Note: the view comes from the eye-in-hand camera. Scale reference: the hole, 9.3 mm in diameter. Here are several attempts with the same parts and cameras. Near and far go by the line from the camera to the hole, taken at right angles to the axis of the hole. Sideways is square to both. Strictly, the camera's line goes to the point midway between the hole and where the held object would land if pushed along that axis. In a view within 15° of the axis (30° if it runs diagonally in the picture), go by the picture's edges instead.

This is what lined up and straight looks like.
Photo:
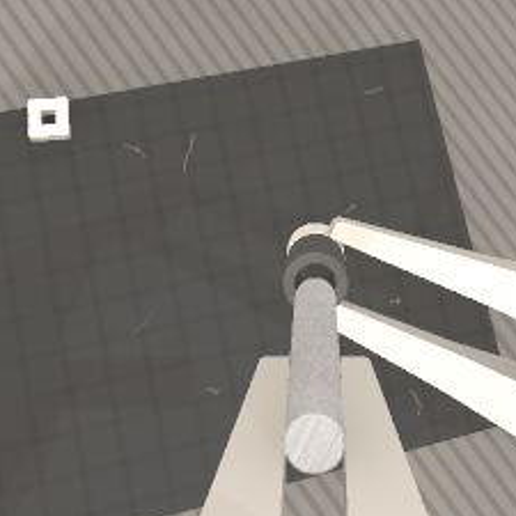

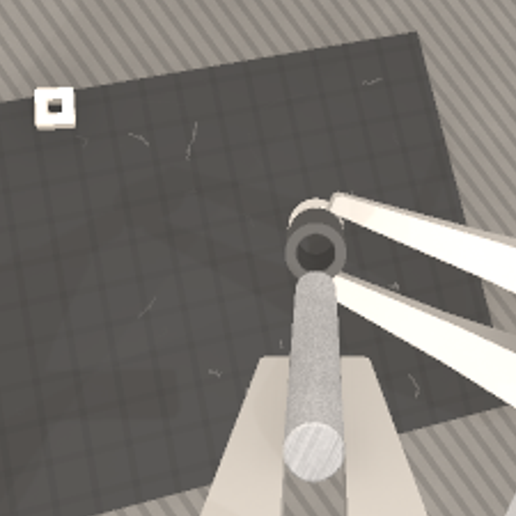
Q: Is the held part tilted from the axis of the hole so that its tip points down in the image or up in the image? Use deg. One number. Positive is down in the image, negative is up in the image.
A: -2
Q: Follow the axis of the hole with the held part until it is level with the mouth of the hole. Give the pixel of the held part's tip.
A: x=315, y=265

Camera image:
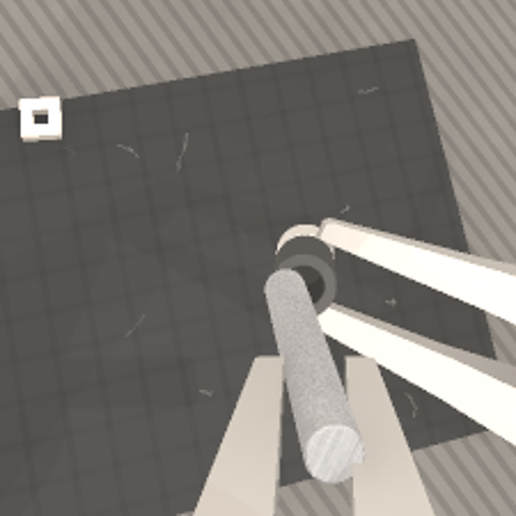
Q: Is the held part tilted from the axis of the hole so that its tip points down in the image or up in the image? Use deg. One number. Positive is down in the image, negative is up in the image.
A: -3
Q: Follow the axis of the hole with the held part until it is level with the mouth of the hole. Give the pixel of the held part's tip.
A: x=286, y=279

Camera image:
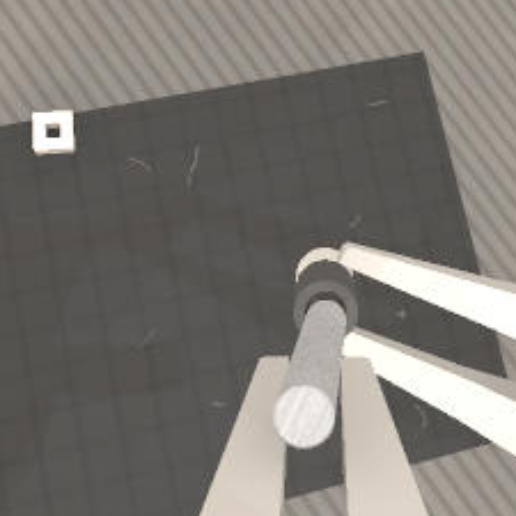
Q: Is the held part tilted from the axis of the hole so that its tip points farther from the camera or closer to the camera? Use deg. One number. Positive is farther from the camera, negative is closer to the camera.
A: +7
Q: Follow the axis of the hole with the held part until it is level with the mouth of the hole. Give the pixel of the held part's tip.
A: x=325, y=305

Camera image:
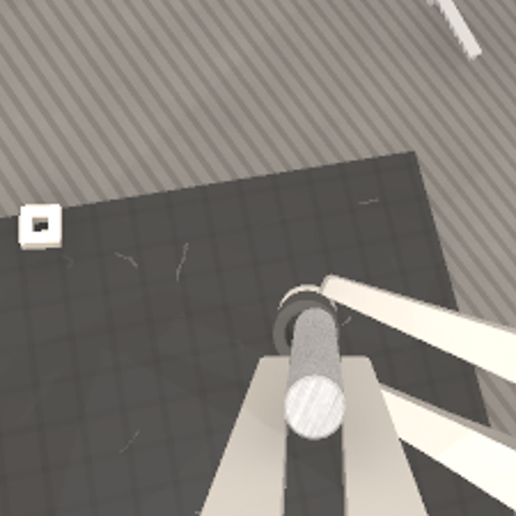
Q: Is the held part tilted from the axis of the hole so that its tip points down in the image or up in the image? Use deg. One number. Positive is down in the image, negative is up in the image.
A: 0
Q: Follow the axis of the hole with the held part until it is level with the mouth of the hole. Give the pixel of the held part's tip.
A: x=315, y=325

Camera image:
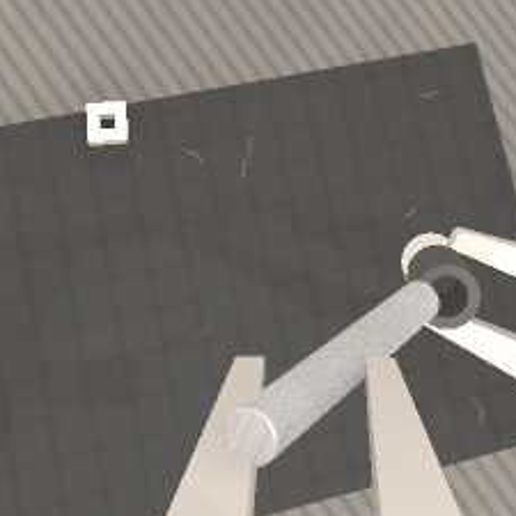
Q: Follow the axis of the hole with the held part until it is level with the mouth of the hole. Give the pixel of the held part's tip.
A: x=415, y=289

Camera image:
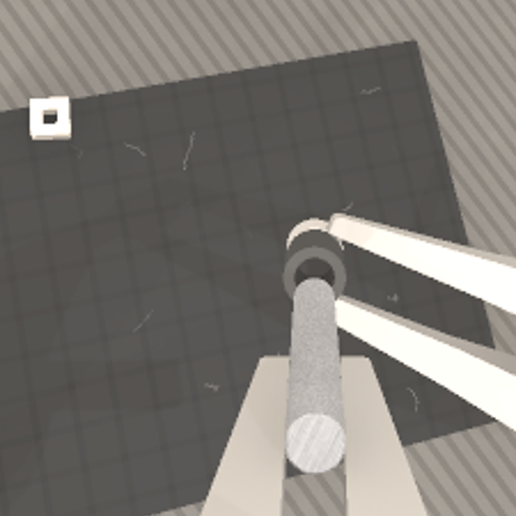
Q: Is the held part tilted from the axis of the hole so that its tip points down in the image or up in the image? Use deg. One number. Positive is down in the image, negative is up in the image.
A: 0
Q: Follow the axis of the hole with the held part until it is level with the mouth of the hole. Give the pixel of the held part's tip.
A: x=314, y=277

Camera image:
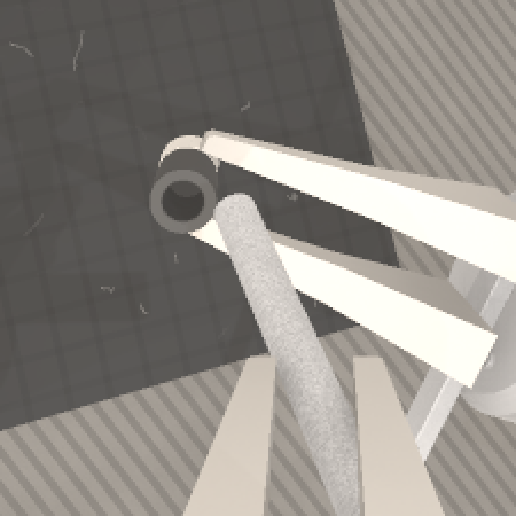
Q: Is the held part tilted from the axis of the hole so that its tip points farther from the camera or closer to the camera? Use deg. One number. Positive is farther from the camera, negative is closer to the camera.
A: -22
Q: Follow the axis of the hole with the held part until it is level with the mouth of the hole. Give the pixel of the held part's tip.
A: x=233, y=188
